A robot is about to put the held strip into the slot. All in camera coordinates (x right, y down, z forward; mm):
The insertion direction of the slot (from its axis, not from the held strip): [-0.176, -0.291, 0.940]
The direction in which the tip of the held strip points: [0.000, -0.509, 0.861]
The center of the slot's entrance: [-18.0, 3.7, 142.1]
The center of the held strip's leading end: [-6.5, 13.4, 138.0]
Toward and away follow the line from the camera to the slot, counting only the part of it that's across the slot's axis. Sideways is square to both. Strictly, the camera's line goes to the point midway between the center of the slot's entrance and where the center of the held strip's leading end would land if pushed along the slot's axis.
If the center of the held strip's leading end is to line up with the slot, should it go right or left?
Left

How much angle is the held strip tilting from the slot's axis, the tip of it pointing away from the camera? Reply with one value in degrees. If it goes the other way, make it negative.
-11

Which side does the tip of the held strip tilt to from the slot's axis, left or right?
Right

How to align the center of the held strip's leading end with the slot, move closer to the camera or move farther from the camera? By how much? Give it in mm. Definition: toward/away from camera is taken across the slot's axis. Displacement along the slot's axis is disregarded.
Closer, 10.0 mm
